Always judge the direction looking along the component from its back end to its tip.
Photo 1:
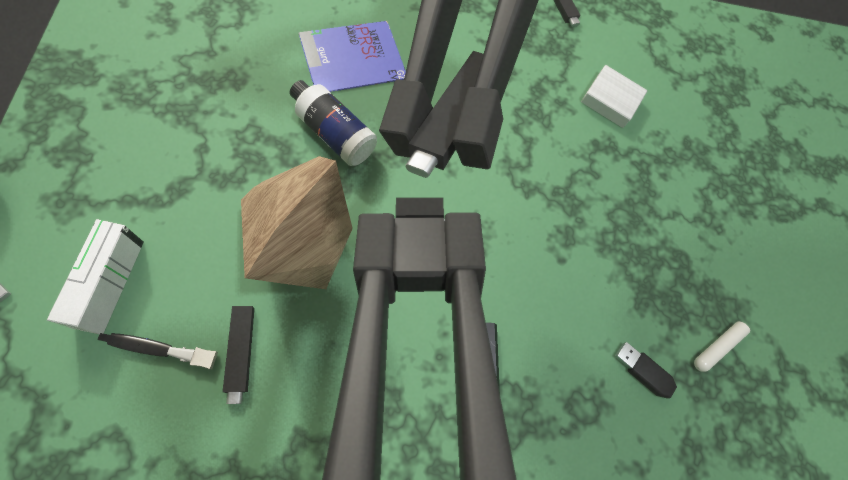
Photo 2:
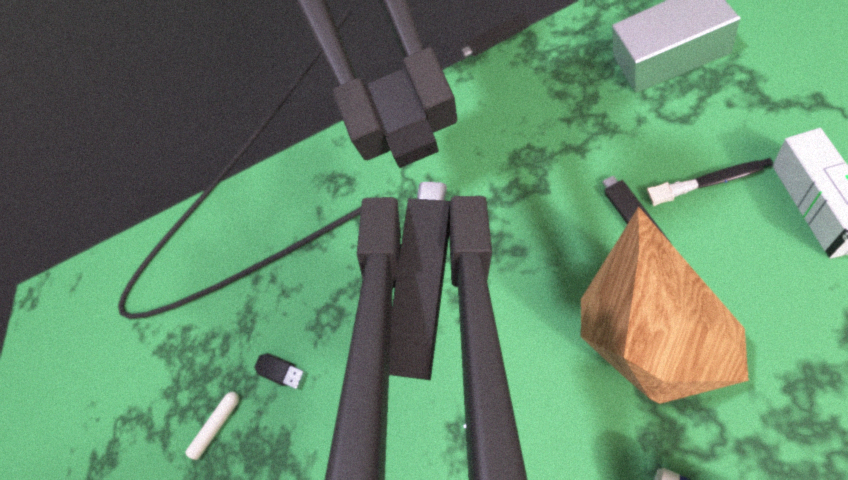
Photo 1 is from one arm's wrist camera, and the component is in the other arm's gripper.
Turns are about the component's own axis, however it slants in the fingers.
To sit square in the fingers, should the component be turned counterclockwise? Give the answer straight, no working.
no

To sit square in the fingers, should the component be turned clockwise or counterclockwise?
clockwise
